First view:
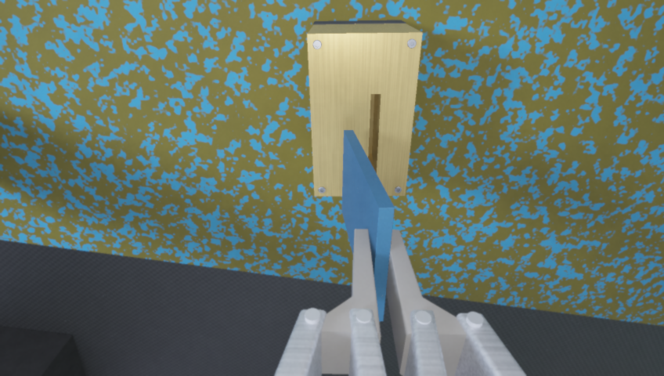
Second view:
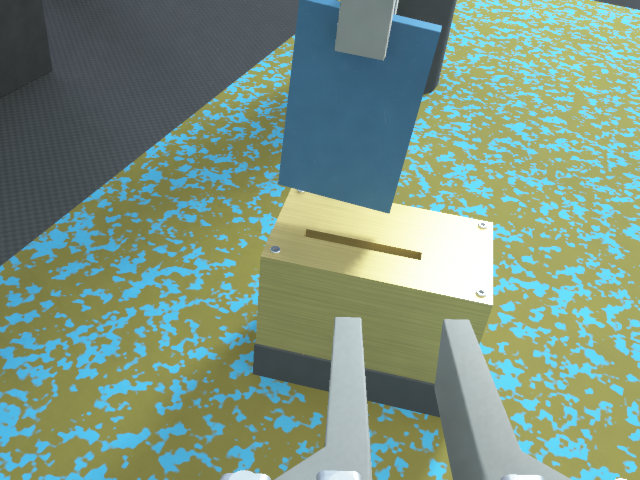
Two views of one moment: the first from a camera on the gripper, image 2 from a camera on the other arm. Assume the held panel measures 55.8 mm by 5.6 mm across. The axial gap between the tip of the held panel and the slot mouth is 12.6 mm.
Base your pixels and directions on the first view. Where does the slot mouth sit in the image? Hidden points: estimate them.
(373, 137)

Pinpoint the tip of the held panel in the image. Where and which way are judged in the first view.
(347, 172)

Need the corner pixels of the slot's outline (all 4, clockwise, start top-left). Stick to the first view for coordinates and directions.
(370, 93), (380, 93), (376, 176), (367, 176)

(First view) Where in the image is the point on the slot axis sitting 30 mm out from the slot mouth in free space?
(378, 157)

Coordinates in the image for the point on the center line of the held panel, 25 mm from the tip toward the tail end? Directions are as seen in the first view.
(353, 190)

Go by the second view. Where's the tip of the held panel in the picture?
(334, 195)

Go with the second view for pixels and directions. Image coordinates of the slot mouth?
(362, 244)

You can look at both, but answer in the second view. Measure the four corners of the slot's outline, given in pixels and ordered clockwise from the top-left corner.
(306, 228), (422, 252), (420, 260), (303, 236)

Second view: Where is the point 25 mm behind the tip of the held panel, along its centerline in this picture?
(342, 155)

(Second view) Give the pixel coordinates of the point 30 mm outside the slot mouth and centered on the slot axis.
(371, 191)

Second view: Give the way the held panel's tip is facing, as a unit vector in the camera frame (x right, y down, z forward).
[-0.13, 0.70, 0.70]

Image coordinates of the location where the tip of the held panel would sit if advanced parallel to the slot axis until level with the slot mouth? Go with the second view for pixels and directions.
(331, 216)

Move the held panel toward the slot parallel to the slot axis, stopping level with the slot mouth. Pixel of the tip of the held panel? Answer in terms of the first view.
(346, 163)

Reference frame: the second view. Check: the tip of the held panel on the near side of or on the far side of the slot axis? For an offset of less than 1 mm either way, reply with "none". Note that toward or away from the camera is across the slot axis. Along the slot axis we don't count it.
Far side

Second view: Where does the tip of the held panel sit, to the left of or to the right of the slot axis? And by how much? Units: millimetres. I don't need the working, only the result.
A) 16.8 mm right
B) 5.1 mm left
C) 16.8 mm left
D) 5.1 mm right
C

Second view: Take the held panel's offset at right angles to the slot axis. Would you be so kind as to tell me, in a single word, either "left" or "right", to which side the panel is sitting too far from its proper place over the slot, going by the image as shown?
left

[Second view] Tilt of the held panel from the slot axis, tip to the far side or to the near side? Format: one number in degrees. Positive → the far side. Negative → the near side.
7

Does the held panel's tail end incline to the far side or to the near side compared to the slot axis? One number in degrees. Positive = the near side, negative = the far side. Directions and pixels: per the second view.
7
